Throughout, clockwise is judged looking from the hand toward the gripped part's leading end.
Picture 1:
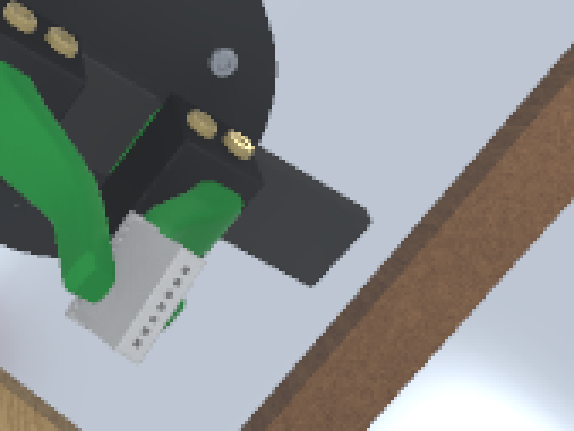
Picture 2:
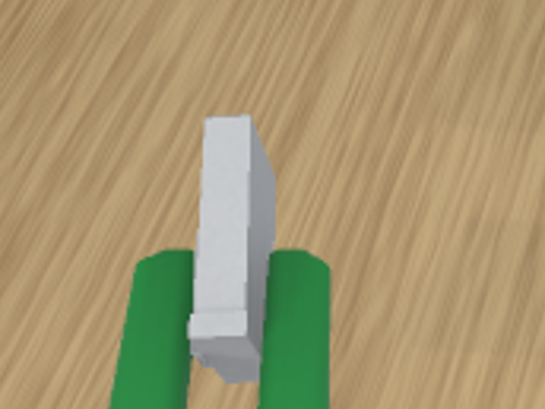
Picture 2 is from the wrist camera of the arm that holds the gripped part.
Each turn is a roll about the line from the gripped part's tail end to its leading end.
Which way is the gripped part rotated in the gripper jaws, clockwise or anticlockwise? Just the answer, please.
anticlockwise
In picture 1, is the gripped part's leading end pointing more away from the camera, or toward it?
toward
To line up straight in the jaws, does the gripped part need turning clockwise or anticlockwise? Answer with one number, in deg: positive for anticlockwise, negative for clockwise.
-5
